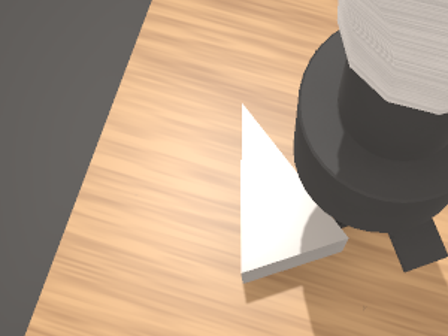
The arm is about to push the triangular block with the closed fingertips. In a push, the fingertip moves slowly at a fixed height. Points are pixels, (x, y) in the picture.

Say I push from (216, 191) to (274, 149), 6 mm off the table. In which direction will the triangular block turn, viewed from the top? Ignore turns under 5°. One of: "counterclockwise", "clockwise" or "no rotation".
clockwise
